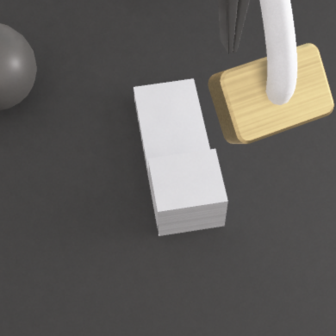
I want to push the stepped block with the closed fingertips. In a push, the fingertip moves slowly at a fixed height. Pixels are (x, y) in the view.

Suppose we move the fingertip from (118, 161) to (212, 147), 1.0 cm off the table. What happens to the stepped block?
It slides, and turns clockwise by about 45° (seen from above).

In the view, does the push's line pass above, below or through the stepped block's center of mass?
Above it

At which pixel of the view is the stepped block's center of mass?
(180, 164)

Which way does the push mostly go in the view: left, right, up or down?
right
